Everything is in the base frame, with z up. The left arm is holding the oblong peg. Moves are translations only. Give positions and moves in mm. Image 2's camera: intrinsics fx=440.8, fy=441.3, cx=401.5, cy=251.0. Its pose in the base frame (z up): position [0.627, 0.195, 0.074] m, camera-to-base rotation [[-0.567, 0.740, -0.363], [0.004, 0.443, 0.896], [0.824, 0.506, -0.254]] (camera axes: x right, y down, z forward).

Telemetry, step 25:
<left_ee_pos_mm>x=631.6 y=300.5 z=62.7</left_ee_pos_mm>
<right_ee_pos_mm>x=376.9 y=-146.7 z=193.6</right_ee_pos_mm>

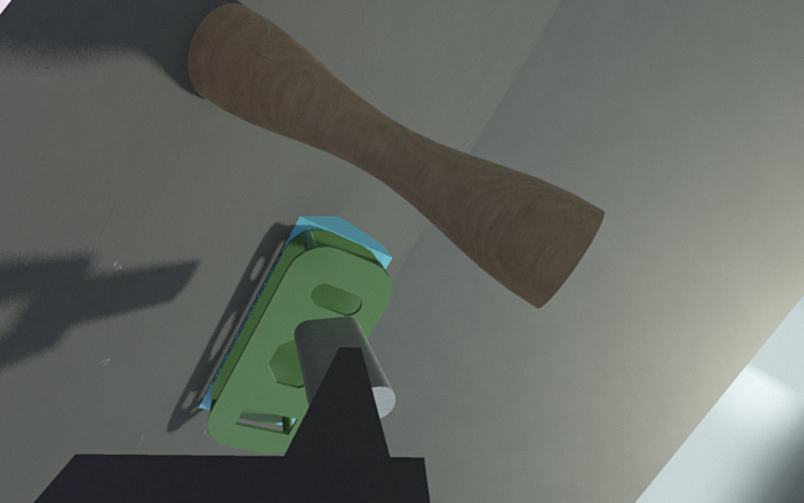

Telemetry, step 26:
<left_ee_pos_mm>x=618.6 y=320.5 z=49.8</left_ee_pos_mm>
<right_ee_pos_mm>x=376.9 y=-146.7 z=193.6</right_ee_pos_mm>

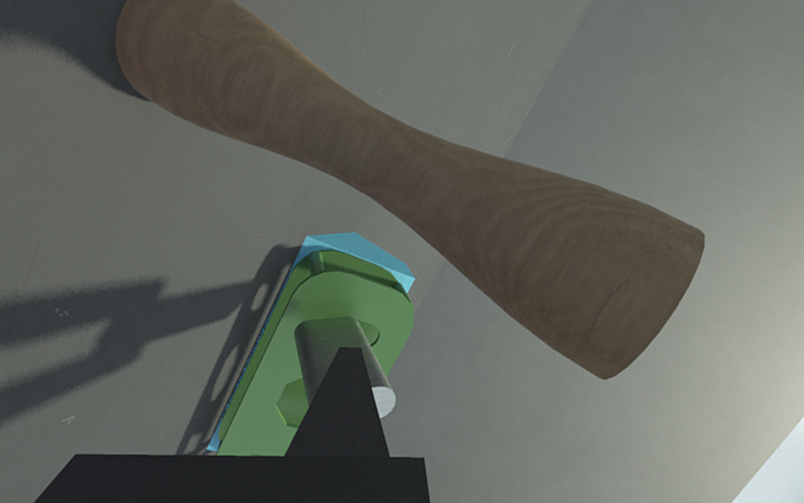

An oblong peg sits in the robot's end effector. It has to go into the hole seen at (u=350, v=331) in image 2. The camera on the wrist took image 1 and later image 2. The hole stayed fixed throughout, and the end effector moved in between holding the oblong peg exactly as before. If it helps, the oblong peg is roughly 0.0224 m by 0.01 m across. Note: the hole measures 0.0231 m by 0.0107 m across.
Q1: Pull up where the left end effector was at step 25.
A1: x=631.6 y=300.5 z=62.7
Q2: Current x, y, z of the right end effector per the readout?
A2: x=376.9 y=-146.7 z=193.6
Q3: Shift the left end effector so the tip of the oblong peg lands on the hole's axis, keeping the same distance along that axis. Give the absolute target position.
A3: x=615.9 y=326.2 z=57.8
